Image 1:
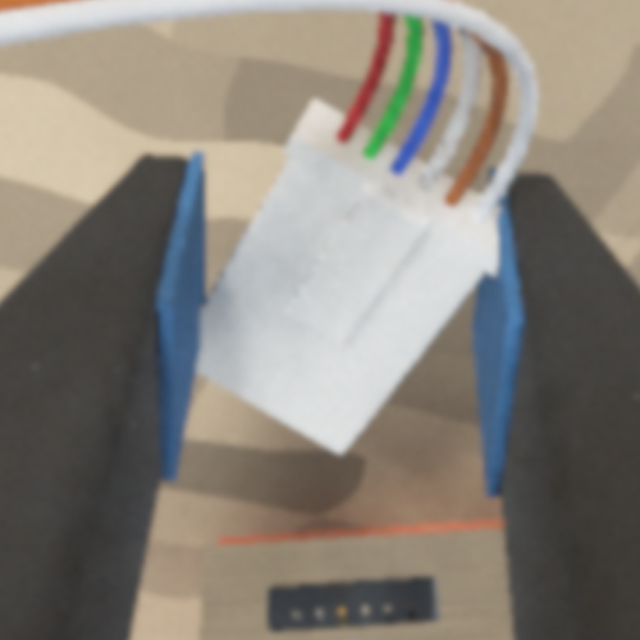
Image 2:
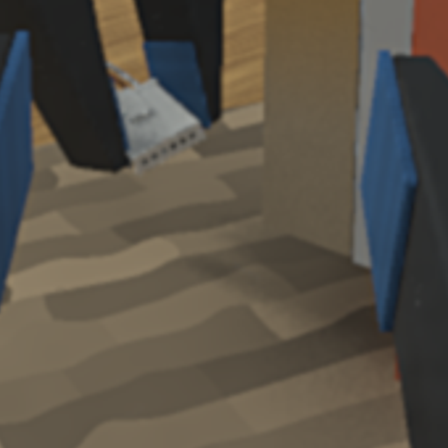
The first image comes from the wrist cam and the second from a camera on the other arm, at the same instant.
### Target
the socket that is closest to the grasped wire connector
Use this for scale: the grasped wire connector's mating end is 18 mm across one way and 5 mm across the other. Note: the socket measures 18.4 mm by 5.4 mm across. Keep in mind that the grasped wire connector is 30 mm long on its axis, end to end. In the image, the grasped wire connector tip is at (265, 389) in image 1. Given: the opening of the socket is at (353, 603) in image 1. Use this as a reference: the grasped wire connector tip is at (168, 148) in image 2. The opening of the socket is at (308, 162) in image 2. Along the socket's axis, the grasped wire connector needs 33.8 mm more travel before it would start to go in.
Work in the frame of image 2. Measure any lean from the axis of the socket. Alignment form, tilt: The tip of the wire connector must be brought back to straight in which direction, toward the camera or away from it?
The tip must be brought back 24° away from the camera.
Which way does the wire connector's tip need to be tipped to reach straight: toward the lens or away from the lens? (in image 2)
Away from the lens, by 24°.
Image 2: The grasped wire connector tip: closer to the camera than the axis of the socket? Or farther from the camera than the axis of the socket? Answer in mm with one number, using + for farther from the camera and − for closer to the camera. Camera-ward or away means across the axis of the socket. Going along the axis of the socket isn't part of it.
-4.1
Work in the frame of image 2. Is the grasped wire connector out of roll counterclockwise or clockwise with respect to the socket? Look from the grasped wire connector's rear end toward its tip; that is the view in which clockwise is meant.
Clockwise
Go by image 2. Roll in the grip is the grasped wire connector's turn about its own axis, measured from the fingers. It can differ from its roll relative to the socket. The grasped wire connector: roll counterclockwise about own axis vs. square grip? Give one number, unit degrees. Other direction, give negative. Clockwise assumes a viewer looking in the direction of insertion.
-16
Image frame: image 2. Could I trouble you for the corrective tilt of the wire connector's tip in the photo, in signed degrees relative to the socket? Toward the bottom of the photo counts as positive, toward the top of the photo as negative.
-13°
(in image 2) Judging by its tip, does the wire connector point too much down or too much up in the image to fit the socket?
down
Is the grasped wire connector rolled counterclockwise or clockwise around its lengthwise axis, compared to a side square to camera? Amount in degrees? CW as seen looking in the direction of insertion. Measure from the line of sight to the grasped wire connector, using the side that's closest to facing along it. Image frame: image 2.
Counterclockwise, 19°
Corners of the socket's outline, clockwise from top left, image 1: (267, 586), (436, 575), (441, 622), (267, 633)
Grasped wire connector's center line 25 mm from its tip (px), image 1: (383, 216)
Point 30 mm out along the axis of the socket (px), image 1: (341, 442)
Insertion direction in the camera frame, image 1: [0.03, 0.73, 0.69]
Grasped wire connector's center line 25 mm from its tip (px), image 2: (131, 111)
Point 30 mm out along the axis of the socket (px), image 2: (200, 128)
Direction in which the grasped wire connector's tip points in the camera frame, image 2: [0.40, 0.28, -0.87]
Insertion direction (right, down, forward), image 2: [0.77, 0.19, -0.60]
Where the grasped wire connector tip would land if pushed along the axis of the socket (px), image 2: (290, 189)
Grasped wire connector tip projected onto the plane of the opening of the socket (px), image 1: (289, 576)
